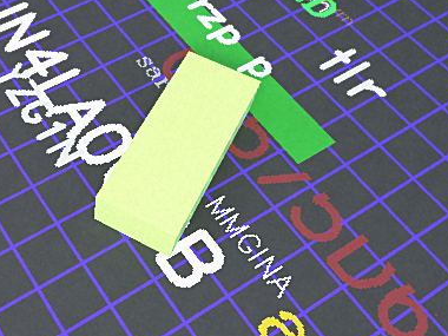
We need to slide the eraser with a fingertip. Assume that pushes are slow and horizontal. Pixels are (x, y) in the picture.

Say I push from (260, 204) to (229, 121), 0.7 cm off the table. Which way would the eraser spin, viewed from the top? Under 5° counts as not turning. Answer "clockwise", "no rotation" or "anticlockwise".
anticlockwise
